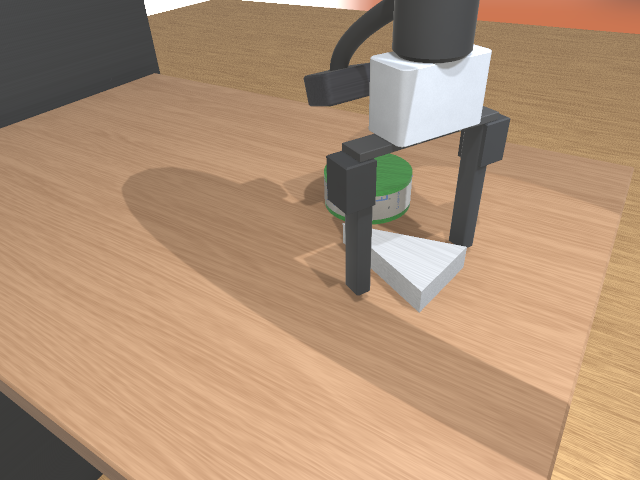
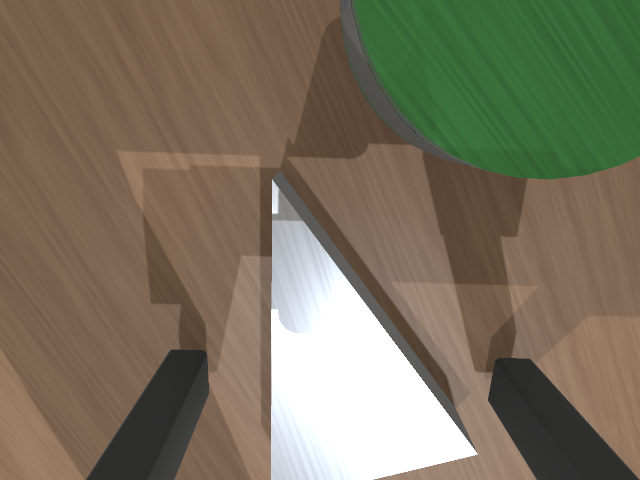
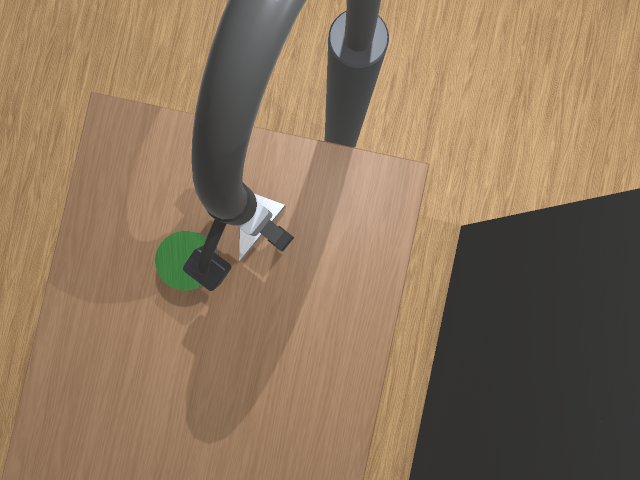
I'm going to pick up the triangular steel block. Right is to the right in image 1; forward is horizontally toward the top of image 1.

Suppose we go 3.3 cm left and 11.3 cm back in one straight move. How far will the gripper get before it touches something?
About 1.2 cm
